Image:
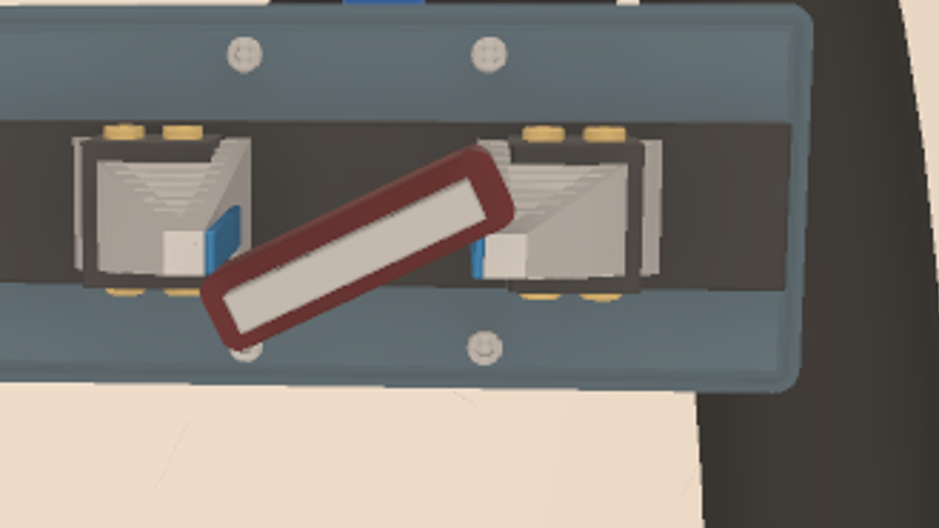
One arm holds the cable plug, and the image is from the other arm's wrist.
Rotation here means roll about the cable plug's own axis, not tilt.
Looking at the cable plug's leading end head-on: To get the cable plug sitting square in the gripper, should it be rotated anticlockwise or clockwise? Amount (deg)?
Clockwise, 26°

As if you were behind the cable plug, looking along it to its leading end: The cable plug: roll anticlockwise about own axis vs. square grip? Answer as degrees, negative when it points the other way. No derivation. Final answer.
-26

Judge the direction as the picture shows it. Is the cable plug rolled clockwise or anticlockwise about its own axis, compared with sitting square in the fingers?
Anticlockwise

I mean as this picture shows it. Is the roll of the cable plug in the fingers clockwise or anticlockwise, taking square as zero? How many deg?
Anticlockwise, 26°
